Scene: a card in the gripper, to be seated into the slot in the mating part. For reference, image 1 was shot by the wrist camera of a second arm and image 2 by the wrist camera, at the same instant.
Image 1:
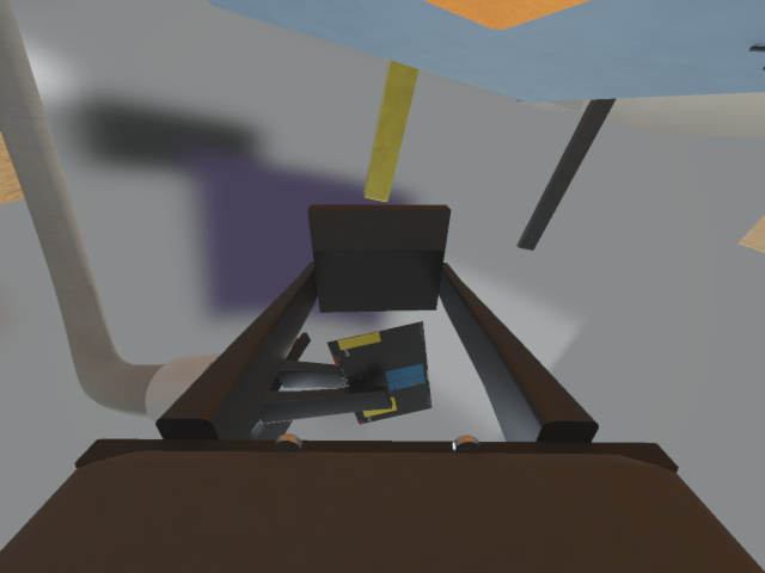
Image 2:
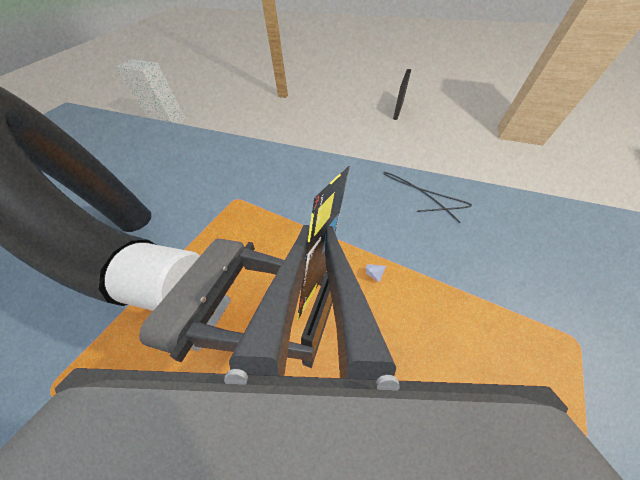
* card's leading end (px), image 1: (375, 331)
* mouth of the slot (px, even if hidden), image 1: (378, 307)
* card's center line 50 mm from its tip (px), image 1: (388, 386)
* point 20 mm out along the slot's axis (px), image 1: (378, 335)
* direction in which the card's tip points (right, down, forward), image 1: [-0.16, -0.80, -0.57]
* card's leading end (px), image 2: (313, 291)
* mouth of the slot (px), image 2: (320, 301)
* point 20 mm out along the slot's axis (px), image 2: (321, 286)
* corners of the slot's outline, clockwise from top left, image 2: (329, 273), (331, 274), (309, 335), (306, 334)
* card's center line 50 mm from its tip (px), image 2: (324, 235)
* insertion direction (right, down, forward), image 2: [-0.03, 0.72, 0.69]
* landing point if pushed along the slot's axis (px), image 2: (313, 301)
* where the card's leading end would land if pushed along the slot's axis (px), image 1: (375, 312)
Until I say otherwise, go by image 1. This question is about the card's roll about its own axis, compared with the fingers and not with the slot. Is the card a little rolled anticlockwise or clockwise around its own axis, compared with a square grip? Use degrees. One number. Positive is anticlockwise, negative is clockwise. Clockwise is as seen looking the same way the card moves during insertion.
-21
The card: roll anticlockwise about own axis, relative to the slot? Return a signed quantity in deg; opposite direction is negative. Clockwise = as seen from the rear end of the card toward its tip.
-5
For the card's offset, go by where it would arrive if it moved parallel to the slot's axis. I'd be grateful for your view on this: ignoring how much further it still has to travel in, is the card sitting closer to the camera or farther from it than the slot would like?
closer
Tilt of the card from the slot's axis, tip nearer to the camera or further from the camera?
nearer
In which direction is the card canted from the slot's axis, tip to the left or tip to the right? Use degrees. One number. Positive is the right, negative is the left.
-10
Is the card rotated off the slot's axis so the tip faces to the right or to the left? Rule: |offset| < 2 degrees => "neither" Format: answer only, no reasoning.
left
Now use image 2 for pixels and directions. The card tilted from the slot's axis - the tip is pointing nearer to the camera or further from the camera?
nearer
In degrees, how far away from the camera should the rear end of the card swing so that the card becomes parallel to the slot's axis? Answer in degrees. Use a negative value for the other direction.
-9
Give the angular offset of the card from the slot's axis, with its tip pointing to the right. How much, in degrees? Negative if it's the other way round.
-6
